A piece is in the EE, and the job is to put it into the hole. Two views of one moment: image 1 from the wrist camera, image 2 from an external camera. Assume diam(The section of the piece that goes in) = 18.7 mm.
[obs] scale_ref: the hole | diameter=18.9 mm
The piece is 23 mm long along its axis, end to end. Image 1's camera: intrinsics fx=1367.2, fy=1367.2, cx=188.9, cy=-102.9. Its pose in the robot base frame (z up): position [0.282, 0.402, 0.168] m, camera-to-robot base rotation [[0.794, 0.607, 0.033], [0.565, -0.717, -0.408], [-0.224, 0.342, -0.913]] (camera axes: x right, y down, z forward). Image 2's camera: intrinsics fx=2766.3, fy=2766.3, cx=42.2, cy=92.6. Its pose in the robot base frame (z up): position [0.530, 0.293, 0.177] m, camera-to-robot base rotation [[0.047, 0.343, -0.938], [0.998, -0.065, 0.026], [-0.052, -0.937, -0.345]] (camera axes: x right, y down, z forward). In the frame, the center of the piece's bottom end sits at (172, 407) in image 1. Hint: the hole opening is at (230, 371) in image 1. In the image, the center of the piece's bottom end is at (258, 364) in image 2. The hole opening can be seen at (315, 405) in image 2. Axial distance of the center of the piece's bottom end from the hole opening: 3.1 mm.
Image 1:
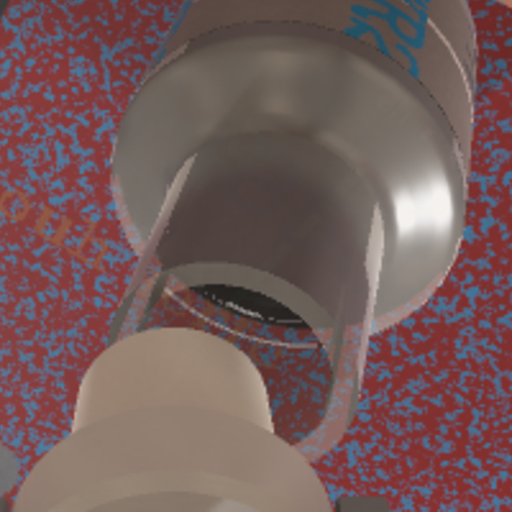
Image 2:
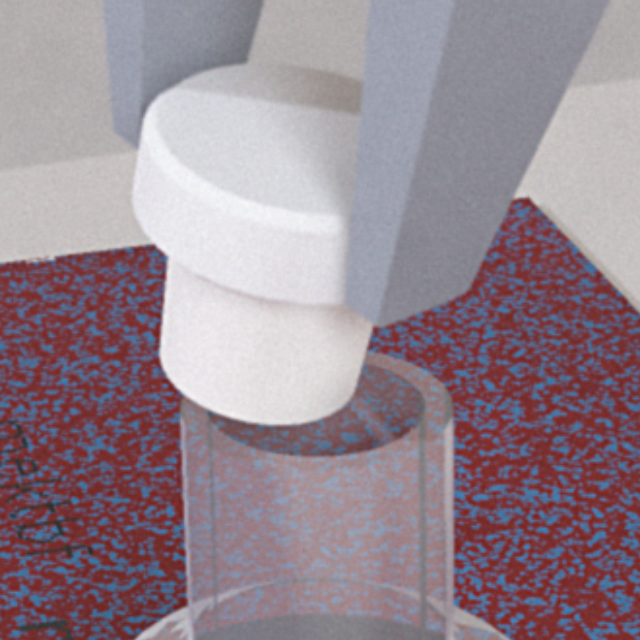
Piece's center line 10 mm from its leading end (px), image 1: (172, 488)
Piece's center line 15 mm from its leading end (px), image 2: (284, 220)
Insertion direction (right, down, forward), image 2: [0.05, 0.94, 0.35]
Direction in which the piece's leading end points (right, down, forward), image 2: [-0.11, 0.86, 0.50]
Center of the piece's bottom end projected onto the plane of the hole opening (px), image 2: (259, 396)
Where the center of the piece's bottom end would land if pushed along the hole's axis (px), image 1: (180, 384)
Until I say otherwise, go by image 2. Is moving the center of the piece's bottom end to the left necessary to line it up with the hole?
No
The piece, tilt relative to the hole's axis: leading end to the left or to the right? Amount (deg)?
10° left
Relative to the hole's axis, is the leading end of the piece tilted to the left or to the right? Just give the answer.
Left
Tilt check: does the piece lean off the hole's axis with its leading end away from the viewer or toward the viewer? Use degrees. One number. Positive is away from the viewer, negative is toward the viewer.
9
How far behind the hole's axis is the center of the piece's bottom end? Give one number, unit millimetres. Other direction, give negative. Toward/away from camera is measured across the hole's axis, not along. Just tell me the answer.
1.9
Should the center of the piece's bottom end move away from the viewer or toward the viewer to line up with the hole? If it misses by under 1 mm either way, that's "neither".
Toward
